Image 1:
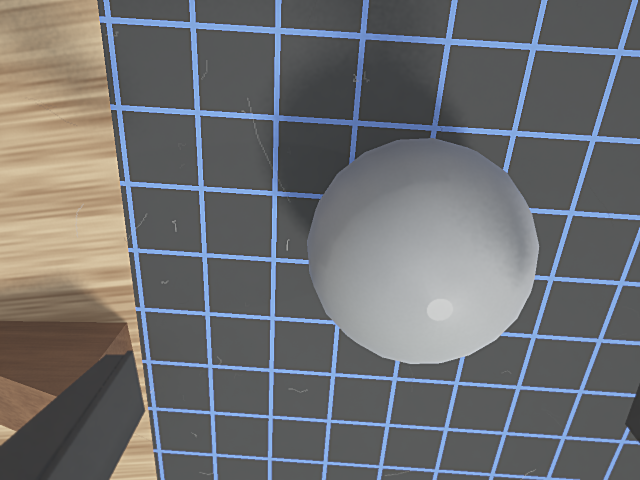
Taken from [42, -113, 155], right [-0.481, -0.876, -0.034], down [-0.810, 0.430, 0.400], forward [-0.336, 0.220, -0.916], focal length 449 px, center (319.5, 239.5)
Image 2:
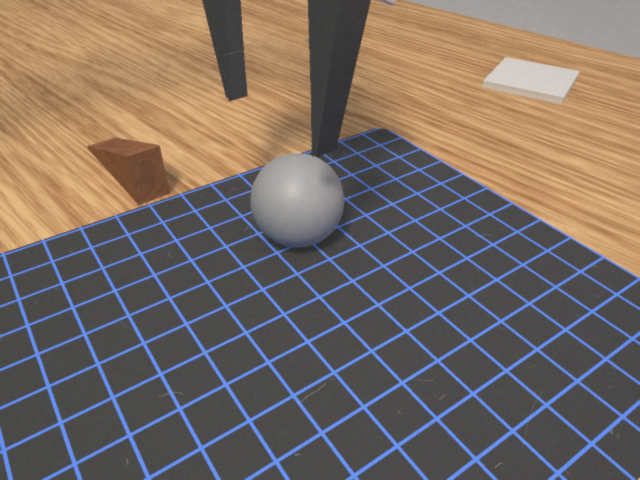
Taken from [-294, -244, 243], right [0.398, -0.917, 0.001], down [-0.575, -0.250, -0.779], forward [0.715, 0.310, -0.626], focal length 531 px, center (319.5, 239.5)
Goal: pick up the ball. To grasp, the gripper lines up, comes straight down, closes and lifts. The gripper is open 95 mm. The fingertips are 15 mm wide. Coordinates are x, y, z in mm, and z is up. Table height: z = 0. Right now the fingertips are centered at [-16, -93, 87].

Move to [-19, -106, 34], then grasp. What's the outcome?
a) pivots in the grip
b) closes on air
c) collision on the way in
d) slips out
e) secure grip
e

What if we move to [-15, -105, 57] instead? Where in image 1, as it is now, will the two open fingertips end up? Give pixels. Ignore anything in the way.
[224, 278] and [614, 285]

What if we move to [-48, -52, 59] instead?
[135, 443] and [458, 452]
